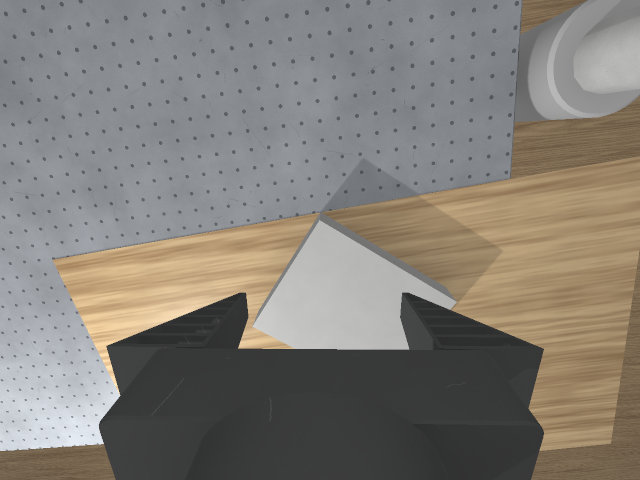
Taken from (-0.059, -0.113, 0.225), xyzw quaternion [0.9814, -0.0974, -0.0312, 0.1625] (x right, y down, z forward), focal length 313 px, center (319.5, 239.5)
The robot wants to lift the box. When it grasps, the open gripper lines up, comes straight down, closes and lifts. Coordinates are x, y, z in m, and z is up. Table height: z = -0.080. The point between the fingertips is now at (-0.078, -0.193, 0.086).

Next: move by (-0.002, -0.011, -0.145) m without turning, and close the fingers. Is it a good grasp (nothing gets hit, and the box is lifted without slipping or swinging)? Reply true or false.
false
